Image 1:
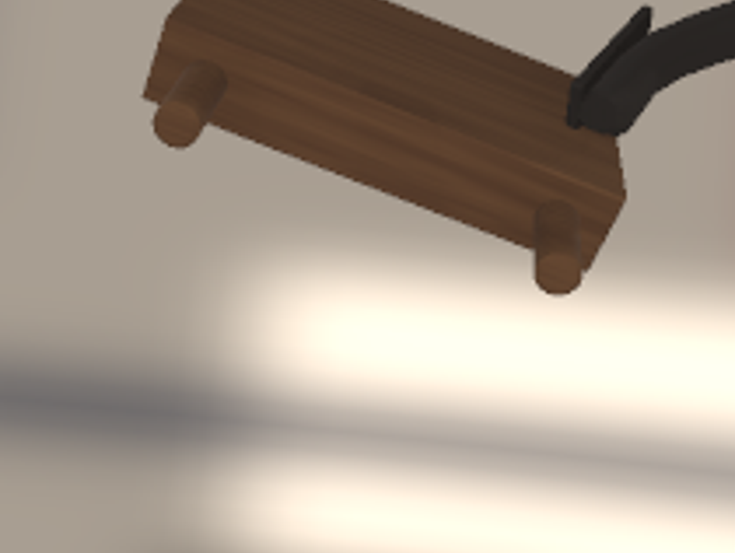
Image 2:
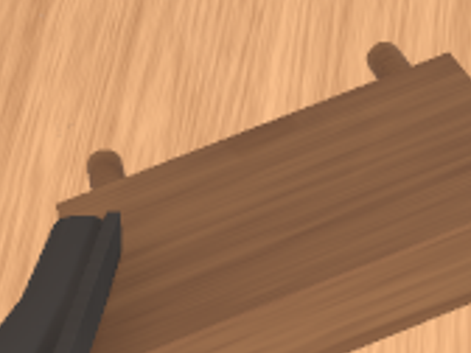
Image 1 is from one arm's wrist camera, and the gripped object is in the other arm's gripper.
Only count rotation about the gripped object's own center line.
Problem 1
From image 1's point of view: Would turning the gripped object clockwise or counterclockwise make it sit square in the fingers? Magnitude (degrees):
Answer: counterclockwise, 18°
